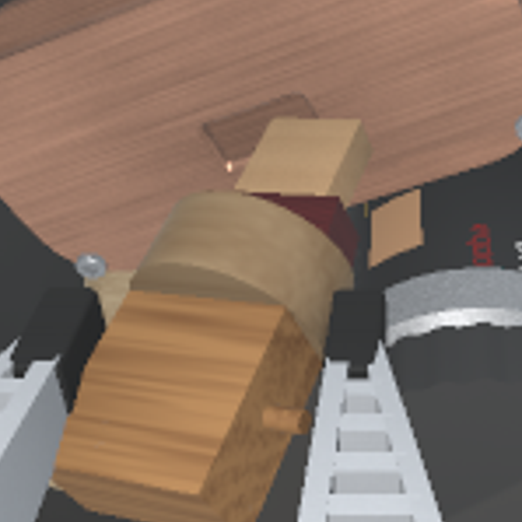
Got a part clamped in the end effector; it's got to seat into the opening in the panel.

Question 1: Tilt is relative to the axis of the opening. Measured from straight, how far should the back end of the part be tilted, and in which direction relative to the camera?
13°, toward the camera

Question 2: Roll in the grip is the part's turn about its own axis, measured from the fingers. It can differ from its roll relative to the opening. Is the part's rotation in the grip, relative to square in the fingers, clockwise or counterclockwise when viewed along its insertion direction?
Counterclockwise

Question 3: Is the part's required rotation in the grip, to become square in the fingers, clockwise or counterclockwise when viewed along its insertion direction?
Clockwise

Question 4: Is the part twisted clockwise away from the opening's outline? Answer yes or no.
Yes

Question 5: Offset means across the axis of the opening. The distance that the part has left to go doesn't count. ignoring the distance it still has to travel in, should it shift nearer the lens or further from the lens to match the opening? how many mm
further from the lens, 6 mm

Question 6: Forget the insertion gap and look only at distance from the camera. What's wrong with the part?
Too close to the camera.

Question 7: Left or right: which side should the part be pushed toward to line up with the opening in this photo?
left

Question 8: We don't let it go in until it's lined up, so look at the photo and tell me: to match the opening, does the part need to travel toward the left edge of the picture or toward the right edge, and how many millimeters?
Toward the left edge, 11 mm

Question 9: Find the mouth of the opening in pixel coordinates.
(262, 132)

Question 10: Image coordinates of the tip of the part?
(323, 132)

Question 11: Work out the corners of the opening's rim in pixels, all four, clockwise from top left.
(200, 129), (299, 95), (323, 135), (226, 167)

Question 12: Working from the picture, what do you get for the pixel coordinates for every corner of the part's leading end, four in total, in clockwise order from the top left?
(275, 117), (359, 119), (372, 147), (289, 144)

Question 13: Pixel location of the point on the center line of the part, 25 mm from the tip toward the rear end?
(269, 241)

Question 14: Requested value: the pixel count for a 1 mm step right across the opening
5.6

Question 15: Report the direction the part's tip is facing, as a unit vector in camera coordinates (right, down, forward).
[0.29, -0.80, 0.53]

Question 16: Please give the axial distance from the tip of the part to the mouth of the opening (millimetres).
5

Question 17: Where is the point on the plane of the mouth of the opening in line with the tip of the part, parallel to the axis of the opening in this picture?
(325, 116)

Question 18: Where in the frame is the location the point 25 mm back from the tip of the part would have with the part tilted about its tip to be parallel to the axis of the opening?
(313, 230)

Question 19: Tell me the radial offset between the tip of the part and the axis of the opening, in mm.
12
